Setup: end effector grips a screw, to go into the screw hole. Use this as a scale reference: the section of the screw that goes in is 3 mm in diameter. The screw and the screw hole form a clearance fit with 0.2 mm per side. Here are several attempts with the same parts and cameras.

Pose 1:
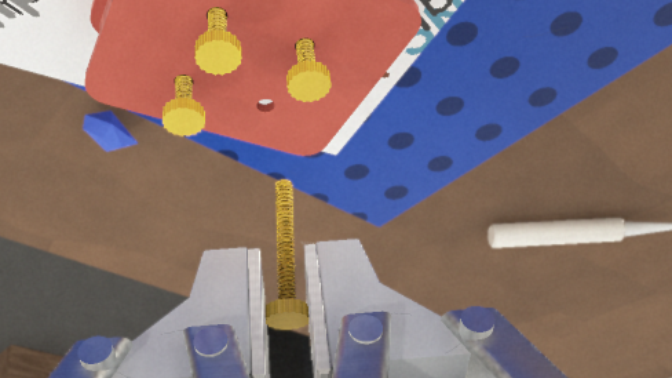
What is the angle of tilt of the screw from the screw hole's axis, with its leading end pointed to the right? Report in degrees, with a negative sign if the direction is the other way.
+3
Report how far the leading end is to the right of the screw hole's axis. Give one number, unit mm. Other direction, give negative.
+2
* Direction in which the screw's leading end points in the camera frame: [-0.04, -0.90, 0.44]

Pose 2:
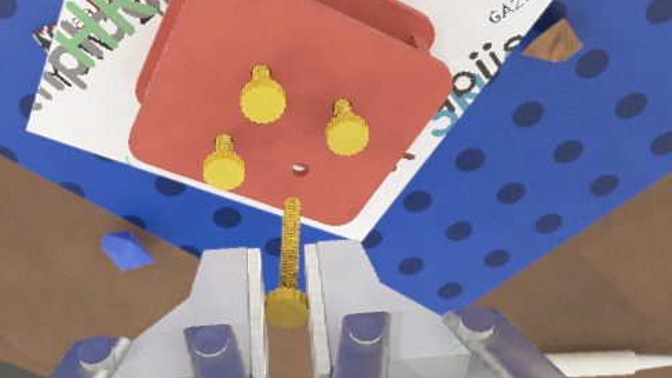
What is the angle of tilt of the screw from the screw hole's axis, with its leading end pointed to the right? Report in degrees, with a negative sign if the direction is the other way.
+6
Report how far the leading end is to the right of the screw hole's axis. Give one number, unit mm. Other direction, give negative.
-2
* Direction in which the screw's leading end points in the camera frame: [0.01, -0.73, 0.68]

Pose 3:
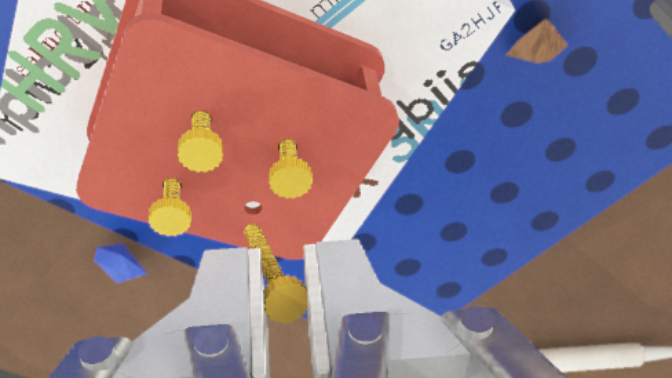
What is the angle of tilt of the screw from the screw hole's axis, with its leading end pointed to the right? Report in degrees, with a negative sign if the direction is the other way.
-11
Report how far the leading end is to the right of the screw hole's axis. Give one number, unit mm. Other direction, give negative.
0
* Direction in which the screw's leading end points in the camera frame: [-0.28, -0.49, 0.83]

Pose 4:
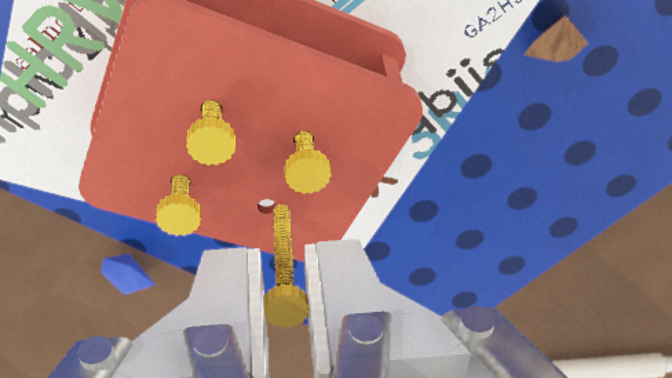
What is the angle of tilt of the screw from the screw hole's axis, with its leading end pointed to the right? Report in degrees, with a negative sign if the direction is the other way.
+1
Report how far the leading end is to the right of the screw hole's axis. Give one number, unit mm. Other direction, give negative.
+3
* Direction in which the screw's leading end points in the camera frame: [-0.06, -0.67, 0.74]

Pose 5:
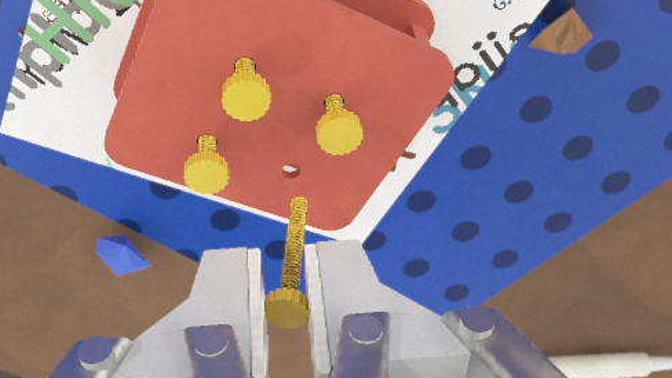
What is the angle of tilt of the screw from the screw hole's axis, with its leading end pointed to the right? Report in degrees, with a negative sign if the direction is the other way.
+9
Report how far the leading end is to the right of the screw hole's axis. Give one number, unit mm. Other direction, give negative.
+1
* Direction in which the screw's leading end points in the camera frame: [0.06, -0.74, 0.67]

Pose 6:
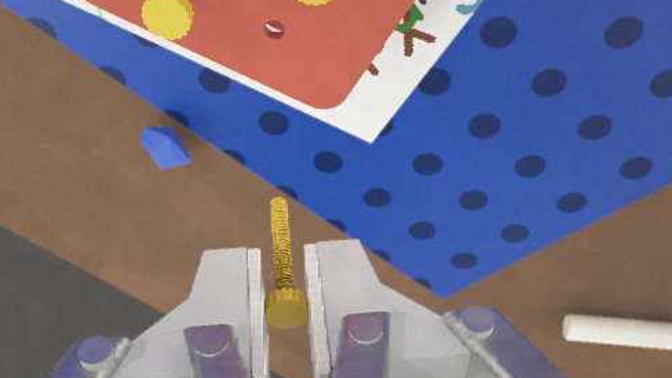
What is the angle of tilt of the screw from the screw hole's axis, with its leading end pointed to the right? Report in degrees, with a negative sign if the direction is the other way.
-9
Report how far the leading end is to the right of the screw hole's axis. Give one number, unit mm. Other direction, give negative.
+6
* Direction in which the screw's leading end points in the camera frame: [-0.09, -0.74, 0.67]
